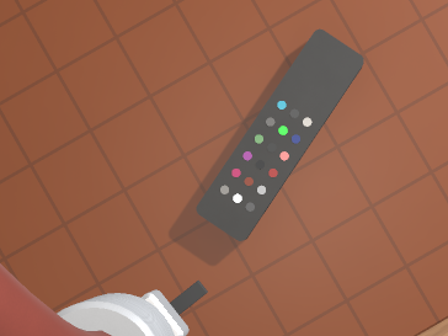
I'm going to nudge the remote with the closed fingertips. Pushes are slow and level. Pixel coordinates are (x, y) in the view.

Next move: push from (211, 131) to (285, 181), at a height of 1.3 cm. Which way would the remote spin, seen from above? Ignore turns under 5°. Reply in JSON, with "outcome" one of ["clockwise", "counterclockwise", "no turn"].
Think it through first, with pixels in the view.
In the view, it goes mostly right.
The center of mass is at (280, 135).
The push's line passes below the center of mass.
Pushing right, below the center of mass, turns it counterclockwise.
Answer: {"outcome": "counterclockwise"}
